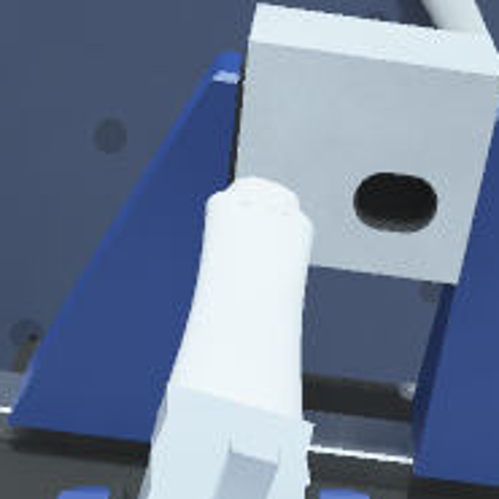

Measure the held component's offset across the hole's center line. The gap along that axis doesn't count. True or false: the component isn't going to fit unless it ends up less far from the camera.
False

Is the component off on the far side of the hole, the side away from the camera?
No

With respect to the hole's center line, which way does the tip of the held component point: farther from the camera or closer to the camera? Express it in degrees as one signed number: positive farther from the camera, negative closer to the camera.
-1

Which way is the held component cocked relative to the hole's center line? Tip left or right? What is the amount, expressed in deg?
0°

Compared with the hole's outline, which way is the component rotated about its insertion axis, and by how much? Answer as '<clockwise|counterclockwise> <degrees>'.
clockwise 10

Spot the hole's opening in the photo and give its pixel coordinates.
(395, 203)

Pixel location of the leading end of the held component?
(263, 198)

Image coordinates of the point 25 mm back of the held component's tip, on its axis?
(248, 307)

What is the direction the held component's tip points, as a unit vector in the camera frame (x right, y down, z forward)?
[0.03, -0.60, 0.80]

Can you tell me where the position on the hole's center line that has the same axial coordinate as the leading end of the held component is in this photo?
(399, 242)

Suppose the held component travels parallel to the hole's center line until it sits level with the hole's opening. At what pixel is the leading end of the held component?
(268, 161)
